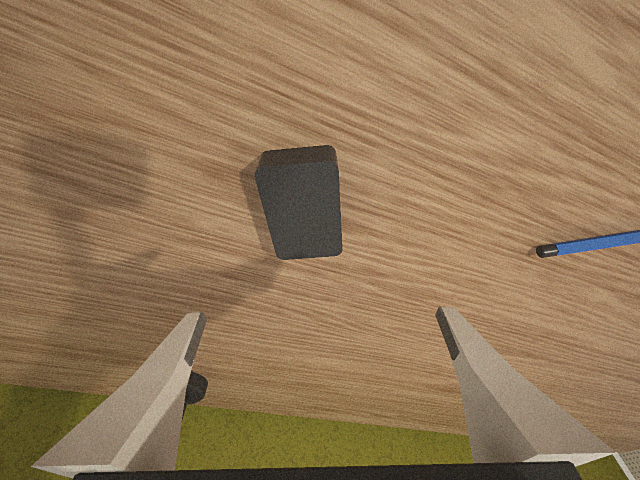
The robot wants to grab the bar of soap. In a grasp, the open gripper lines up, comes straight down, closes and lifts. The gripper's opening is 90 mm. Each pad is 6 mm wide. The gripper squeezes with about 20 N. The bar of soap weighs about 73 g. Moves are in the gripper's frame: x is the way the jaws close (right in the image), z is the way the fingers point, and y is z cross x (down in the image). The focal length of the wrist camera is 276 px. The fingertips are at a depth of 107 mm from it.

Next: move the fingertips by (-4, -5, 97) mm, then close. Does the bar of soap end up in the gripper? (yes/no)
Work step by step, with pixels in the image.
Open fingertips: (240, 180) and (381, 177)
Their height above the table: 15 mm
Way in: clear.
The fingers overlap it by 8 mm from their tips.
Width at the pads: 50 mm
Once gripped, the pads press on it head-on.
Weight: about 73 g
Center of mass: (303, 207), 25 mm horizontally from the middle of where it's gripped
The pads can hold that.
Answer: yes

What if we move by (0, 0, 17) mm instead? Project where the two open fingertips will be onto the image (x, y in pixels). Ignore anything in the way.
(216, 281) and (423, 276)

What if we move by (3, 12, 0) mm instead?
(221, 331) and (437, 326)

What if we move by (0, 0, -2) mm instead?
(203, 321) and (438, 316)

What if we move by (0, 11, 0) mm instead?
(212, 330) and (429, 325)
